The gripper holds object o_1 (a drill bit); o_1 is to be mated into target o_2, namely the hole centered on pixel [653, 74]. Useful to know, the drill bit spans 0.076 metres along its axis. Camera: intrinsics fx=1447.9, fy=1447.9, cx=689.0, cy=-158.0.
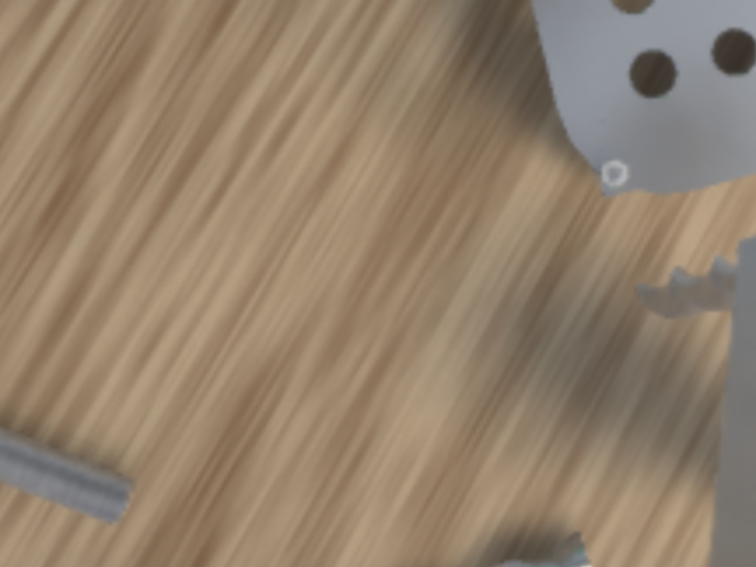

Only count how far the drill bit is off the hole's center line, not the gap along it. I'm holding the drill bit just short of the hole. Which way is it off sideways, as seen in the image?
Left.
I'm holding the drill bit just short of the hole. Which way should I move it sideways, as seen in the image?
Right.
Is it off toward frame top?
No
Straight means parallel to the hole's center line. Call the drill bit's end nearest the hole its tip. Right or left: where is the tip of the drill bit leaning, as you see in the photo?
left
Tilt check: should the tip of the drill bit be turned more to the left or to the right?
right
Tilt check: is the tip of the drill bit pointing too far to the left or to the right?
left
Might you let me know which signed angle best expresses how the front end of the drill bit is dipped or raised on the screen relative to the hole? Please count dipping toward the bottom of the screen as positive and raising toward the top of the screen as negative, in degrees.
+15°
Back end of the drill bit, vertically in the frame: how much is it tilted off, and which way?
15°, up
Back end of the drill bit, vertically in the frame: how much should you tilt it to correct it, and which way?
15°, down
